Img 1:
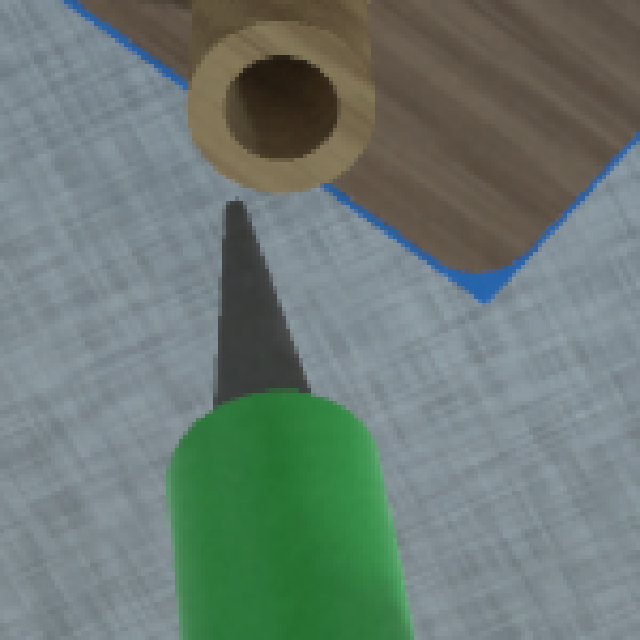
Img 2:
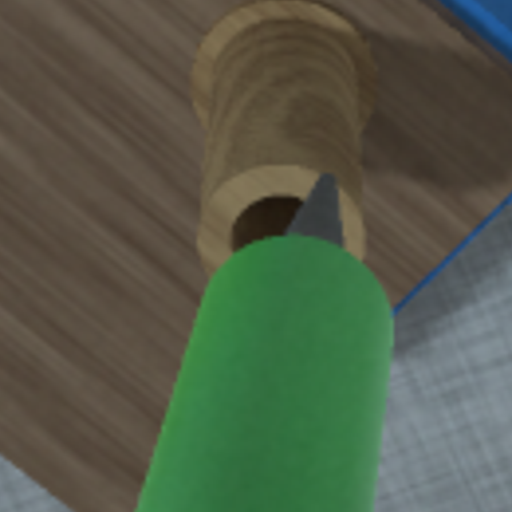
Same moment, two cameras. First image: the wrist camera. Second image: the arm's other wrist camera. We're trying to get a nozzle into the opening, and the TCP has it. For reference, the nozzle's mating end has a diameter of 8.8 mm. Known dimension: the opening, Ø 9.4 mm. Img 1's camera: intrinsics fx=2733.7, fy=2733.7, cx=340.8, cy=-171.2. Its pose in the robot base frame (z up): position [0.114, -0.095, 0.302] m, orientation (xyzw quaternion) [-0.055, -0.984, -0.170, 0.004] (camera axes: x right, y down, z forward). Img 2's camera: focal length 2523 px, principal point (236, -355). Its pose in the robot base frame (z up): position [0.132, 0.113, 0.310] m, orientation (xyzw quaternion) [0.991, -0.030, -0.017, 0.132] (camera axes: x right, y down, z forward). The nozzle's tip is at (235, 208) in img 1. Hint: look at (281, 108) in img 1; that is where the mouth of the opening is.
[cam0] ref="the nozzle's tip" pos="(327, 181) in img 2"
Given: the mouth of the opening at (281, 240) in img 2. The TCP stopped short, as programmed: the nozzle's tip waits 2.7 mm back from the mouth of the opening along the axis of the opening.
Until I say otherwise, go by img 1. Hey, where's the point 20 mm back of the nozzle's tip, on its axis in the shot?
(257, 361)

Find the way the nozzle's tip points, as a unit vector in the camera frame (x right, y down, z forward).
[-0.12, -0.45, 0.89]

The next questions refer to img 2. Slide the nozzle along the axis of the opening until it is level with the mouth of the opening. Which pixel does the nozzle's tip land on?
(327, 167)

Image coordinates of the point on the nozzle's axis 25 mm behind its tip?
(304, 288)

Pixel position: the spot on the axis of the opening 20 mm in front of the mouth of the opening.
(279, 357)

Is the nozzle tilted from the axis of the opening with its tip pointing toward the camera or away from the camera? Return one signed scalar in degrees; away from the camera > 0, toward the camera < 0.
8

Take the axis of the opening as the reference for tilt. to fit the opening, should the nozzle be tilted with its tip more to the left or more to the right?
left

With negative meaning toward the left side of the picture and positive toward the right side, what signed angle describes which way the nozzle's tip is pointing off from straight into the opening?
+5°

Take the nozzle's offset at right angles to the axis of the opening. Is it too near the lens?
Yes

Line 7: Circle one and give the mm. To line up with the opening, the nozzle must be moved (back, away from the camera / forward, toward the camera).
Back, away from the camera, 7.4 mm

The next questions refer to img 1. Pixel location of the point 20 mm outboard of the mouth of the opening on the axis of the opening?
(282, 224)

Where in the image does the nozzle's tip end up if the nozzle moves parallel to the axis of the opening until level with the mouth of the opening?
(235, 193)
